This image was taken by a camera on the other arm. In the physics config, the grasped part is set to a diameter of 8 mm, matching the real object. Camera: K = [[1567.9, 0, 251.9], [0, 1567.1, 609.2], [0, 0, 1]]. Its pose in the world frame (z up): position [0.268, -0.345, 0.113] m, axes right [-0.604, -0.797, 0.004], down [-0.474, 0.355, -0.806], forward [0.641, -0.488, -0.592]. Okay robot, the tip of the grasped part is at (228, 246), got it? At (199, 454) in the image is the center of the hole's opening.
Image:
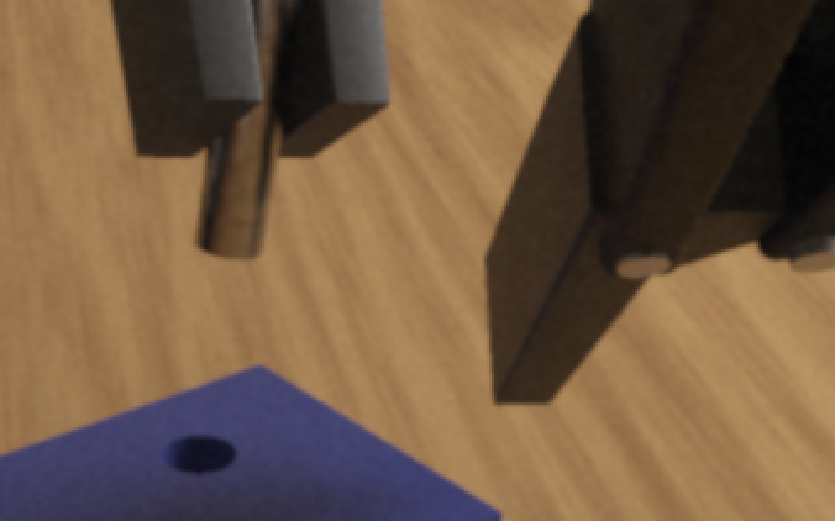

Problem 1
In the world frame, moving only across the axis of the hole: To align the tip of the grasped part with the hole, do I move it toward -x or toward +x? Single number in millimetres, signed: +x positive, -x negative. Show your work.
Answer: Move to the right ≈ -3.8 mm, along [-0.58, -0.81, 0.00]
Move away from the viewer ≈ 1.8 mm, along [0.81, -0.58, 0.00]
x: -3.8 × -0.58 + 1.8 × 0.81 = 3.7 mm
Final answer: 3.7
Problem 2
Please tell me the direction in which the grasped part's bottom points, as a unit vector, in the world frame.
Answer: [0.04, 0.15, -0.99]
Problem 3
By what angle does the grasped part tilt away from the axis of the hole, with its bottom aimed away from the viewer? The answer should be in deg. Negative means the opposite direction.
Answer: -3
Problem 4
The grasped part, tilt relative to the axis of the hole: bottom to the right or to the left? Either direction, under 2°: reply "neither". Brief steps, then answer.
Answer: Bottom at (228, 246)
20 mm back along its center line: (254, 69)
If it were straight, that would be at (227, 70)
The difference has a component of 26.8 px to the right
At about 9.31 px/mm, that's 26.8 / 9.31 = 2.9 mm
Its upper end leans asin(2.9 / 20) = 8° that way, so its bottom points to the left
Final answer: left
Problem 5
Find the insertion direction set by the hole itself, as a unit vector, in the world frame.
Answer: [0.00, 0.00, -1.00]
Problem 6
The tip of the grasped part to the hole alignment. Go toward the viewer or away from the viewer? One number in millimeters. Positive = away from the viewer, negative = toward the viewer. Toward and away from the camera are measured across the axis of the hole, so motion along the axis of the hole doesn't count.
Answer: 1.8
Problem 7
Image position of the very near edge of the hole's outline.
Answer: (199, 473)
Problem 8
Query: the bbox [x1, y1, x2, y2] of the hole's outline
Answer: [162, 435, 236, 473]
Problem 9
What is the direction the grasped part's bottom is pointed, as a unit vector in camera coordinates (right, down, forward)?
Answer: [-0.15, 0.83, 0.54]
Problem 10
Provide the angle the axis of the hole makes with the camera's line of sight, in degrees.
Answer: 59°
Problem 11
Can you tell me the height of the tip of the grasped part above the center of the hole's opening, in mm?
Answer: 28.5 mm
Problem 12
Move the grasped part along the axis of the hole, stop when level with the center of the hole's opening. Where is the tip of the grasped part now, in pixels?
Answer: (229, 461)
